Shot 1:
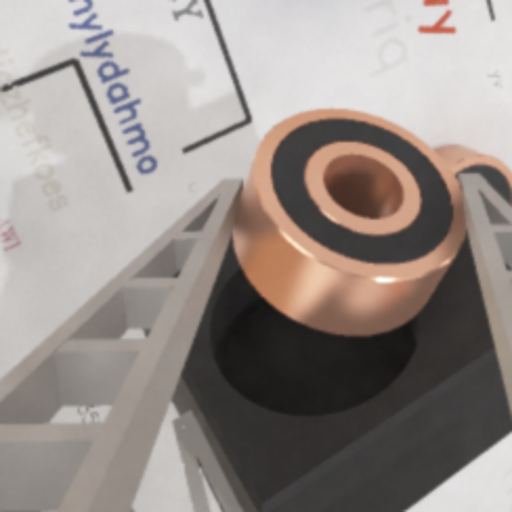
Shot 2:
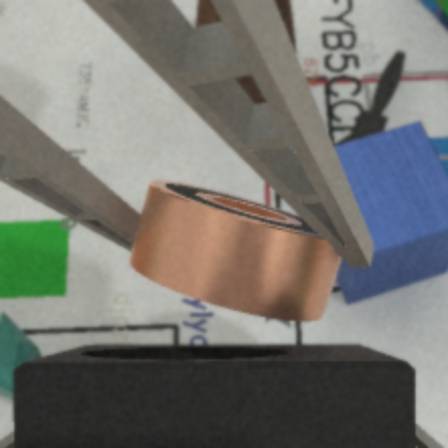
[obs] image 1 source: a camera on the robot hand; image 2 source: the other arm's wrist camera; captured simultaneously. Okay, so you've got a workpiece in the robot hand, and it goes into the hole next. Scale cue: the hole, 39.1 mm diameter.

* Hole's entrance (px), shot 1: (316, 316)
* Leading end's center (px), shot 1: (337, 241)
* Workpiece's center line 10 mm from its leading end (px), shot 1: (354, 206)
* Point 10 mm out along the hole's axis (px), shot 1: (312, 282)
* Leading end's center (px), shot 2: (227, 285)
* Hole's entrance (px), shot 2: (186, 352)
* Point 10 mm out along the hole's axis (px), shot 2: (186, 299)
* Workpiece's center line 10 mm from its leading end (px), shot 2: (241, 236)
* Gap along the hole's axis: 12.6 mm
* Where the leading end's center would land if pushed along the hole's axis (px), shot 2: (227, 351)
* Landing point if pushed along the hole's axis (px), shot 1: (340, 285)

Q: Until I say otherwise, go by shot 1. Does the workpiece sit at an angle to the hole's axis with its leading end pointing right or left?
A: Left

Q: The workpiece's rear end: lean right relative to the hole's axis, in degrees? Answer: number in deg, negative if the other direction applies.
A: 20

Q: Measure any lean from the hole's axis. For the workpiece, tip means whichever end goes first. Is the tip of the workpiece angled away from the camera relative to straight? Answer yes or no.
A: yes

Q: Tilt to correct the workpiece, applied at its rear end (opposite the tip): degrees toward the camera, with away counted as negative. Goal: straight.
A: -3°

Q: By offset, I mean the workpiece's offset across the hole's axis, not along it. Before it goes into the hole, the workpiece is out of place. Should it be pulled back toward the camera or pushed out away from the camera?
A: Pulled back

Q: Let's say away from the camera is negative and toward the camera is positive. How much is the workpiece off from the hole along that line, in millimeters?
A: -6.6 mm
